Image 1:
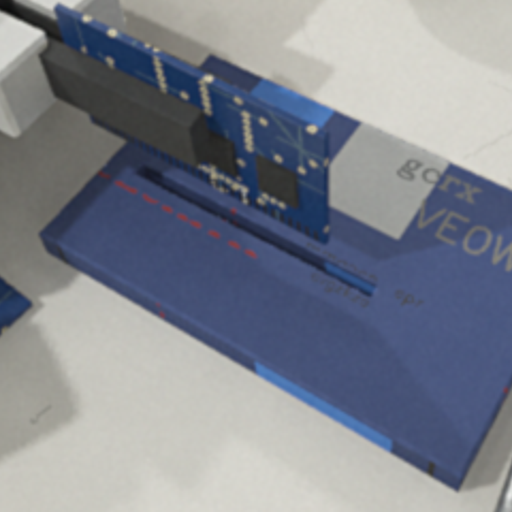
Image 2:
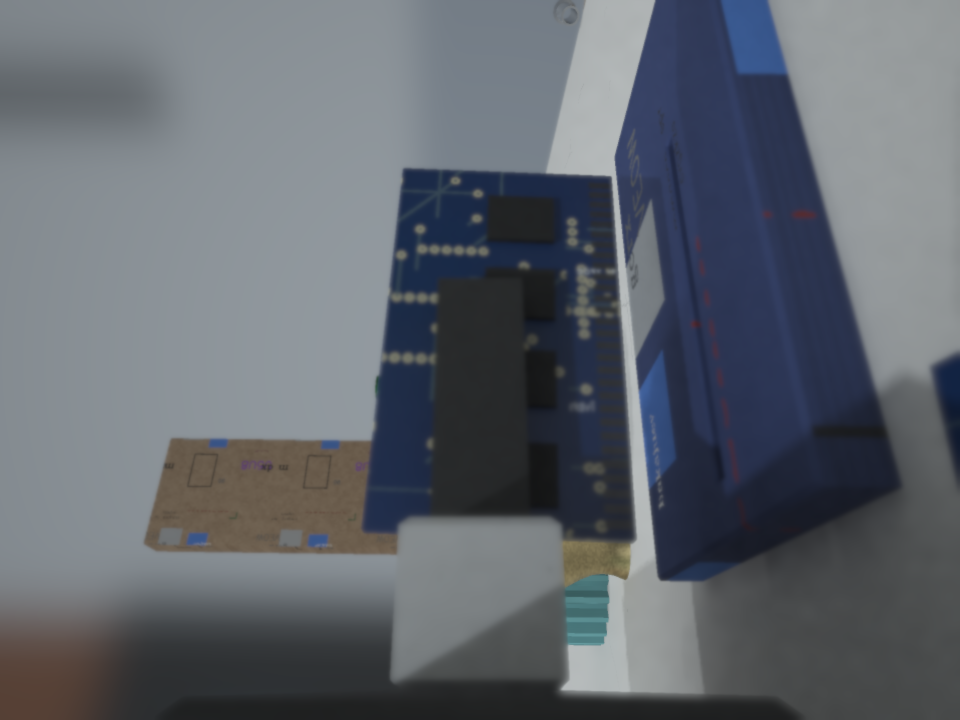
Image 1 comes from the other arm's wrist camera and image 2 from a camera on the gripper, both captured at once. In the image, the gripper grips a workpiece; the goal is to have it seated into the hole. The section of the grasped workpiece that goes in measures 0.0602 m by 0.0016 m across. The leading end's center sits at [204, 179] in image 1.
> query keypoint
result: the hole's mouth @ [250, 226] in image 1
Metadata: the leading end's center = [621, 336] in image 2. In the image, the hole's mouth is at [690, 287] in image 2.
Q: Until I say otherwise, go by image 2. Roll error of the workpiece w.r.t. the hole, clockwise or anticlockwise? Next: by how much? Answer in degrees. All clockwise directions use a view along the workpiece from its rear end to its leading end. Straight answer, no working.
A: 0°

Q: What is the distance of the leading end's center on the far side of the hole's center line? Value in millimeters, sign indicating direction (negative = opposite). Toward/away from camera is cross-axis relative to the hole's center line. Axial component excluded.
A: -6

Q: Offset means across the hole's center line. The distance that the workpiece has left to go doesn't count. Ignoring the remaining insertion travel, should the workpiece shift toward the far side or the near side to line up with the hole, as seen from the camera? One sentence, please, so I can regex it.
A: It should shift toward the far side.

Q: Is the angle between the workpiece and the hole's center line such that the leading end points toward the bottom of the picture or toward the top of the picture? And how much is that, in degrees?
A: Down, 1°

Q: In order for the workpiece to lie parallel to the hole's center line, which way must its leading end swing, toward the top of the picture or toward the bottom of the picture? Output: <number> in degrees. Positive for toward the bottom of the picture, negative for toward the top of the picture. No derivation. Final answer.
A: -1
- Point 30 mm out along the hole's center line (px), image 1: [236, 138]
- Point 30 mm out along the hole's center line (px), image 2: [499, 284]
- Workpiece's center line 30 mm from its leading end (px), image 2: [420, 328]
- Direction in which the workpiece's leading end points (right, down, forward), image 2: [1.00, 0.04, 0.00]
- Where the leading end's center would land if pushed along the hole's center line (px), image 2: [701, 337]
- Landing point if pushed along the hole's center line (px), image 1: [211, 211]
